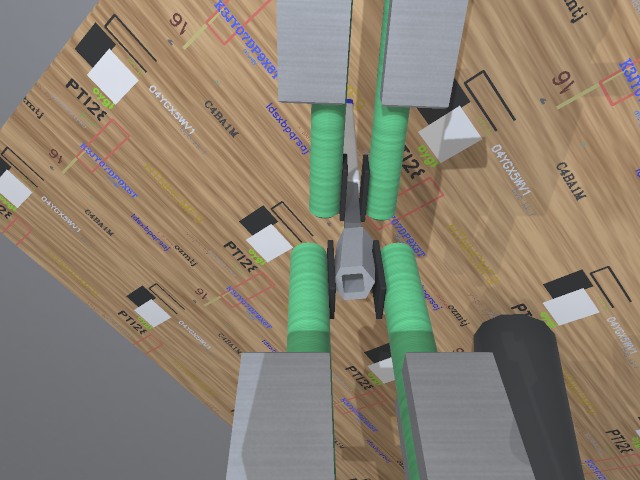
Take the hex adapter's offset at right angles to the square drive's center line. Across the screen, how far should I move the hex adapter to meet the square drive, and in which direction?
0.7 mm to the left
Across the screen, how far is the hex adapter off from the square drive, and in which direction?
0.7 mm to the right
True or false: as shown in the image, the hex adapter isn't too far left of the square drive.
True
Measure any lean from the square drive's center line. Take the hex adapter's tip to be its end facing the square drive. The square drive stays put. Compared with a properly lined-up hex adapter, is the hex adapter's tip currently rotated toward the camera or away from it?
The tip is rotated 9° away from the camera.
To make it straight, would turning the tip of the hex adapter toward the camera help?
Yes
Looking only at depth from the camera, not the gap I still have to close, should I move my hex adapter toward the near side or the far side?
Toward the far side.
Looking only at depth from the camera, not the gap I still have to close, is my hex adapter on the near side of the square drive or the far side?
It's on the near side.
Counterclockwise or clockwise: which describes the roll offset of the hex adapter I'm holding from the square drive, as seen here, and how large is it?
Counterclockwise, 10°.
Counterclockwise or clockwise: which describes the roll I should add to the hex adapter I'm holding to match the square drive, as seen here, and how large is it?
Clockwise, 10°.
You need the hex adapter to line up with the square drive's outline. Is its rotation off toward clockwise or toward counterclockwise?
It's off toward counterclockwise.
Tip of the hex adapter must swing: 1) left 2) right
1
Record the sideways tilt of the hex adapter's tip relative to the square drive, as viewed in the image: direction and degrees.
Right, 3°
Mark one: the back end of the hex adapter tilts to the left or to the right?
left
